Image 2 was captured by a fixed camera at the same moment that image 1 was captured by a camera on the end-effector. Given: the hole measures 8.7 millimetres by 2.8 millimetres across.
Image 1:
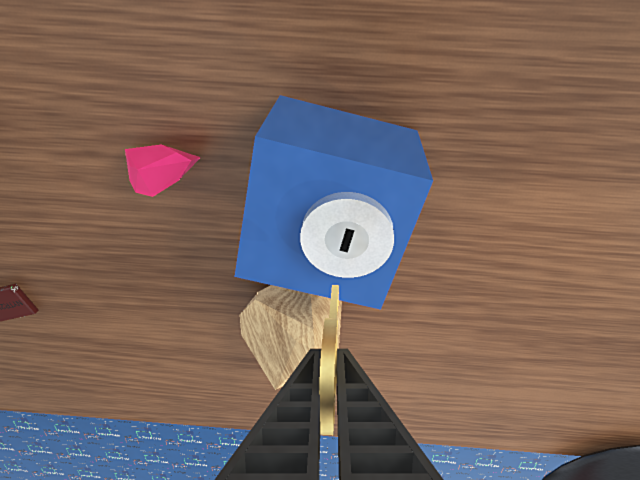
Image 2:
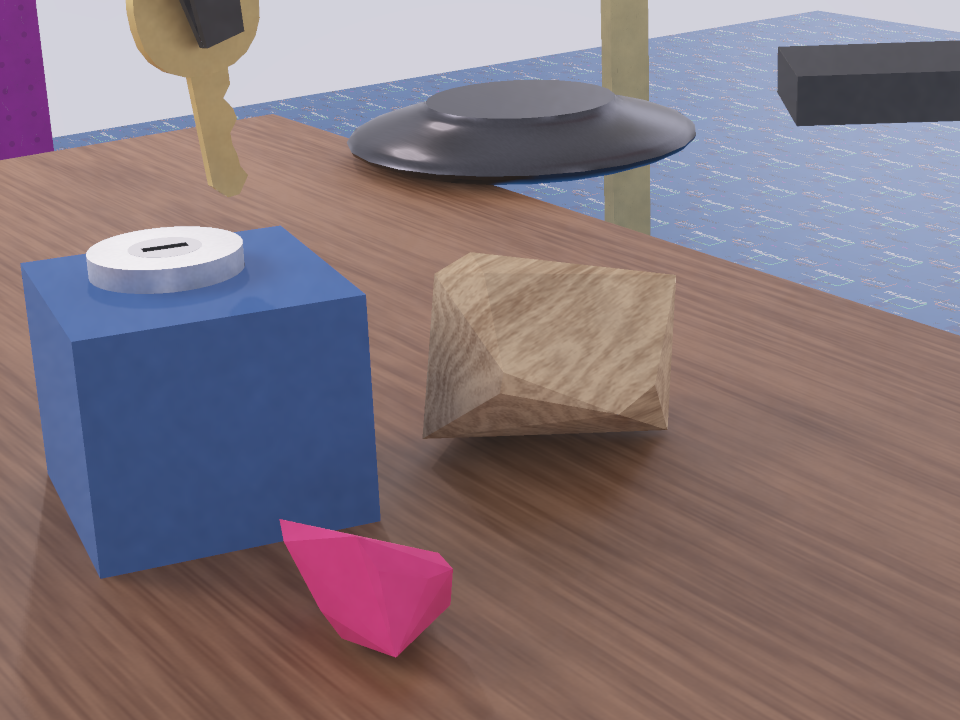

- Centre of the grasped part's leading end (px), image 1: x=335, y=290
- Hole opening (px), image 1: x=346, y=240
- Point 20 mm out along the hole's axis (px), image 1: x=344, y=280
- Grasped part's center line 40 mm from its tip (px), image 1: x=328, y=385
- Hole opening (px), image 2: x=164, y=247
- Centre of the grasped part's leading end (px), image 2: x=231, y=194
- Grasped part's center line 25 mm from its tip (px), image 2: x=206, y=66
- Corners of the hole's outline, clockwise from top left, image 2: x=140, y=248, x=185, y=242, x=189, y=245, x=143, y=252
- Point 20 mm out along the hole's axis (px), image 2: x=154, y=143
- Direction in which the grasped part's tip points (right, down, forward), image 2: [0.14, 0.91, 0.39]
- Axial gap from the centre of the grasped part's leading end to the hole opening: 8 mm
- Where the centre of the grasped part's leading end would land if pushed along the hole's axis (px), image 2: x=235, y=236
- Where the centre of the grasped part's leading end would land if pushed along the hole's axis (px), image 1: x=336, y=274
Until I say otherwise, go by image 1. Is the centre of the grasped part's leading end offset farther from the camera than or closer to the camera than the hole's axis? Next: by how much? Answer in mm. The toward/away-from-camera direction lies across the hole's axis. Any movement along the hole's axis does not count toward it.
Farther, 14 mm
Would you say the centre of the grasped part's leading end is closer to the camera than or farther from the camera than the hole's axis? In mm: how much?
Farther, 14 mm
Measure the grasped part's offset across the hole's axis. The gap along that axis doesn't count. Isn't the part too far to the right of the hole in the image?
No
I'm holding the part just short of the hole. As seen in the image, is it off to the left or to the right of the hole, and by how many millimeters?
To the left, 2 mm
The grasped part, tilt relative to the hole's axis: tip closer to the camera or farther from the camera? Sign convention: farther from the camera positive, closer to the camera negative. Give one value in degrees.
7
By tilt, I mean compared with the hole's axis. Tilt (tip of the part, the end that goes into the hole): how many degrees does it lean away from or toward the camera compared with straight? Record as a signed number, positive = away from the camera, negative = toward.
7°
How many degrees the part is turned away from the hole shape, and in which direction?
13° counterclockwise
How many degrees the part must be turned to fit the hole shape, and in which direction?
13° clockwise
